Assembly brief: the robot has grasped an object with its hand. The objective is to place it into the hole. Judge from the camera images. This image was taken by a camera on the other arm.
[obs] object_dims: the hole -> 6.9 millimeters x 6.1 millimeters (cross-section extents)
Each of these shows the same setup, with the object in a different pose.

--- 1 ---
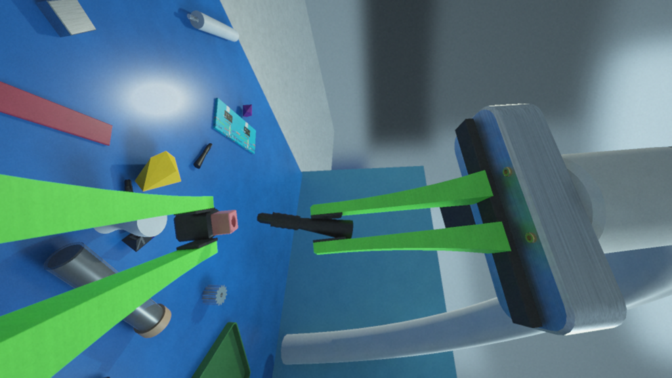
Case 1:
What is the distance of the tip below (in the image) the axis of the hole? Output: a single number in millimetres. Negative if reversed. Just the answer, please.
-0.8
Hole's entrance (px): (233, 221)
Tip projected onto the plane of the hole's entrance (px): (236, 219)
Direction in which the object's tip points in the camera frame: [-0.97, -0.17, -0.16]

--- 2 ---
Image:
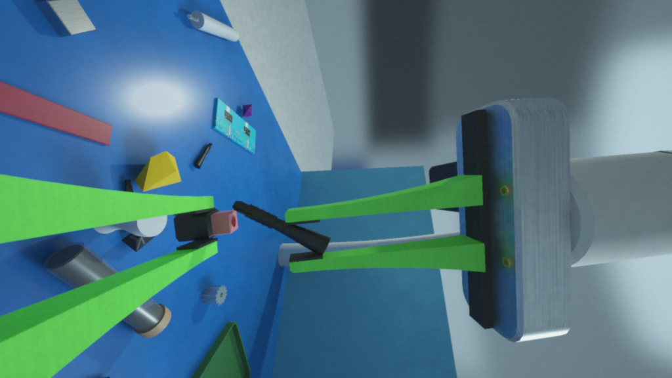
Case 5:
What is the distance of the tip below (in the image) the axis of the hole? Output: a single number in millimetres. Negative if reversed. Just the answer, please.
-8.2
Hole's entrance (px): (233, 221)
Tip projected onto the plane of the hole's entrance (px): (232, 204)
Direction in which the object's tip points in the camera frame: [-0.89, -0.45, -0.11]

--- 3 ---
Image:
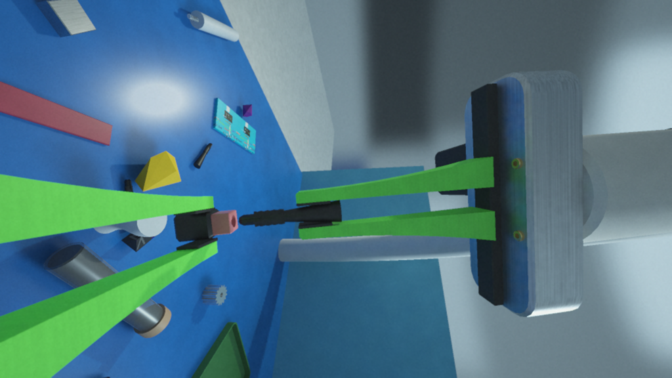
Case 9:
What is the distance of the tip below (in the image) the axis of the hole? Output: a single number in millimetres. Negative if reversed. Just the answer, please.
0.0
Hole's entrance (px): (233, 221)
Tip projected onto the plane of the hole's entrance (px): (233, 221)
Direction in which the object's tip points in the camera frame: [-0.99, 0.09, -0.10]

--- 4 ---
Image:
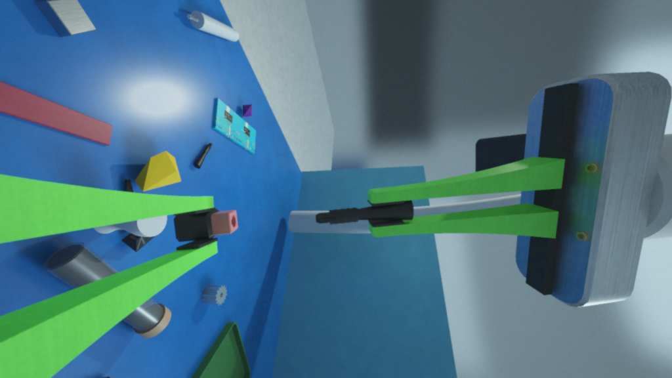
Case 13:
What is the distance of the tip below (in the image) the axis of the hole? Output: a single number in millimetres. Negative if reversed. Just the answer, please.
2.6
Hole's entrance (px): (233, 221)
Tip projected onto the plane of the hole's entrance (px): (234, 226)
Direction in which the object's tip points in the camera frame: [-0.99, 0.09, -0.10]

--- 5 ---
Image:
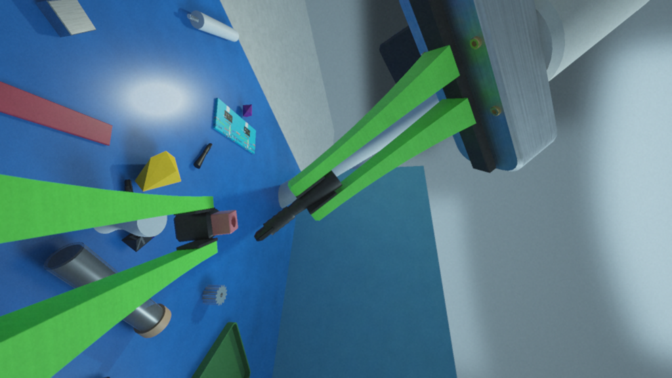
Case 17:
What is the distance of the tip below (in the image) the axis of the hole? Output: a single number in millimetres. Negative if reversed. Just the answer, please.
9.3
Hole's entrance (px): (233, 221)
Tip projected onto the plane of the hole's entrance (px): (235, 240)
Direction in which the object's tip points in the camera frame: [-0.79, 0.61, -0.07]

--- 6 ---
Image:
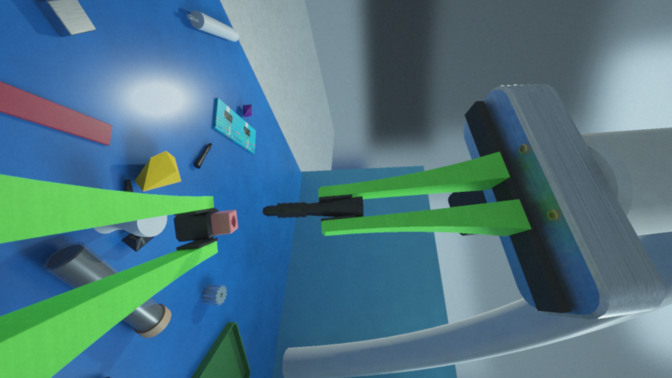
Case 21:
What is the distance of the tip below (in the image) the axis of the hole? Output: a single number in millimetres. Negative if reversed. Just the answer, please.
-3.5
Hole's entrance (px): (233, 221)
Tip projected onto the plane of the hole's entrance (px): (234, 213)
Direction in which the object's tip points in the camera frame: [-1.00, 0.04, 0.00]
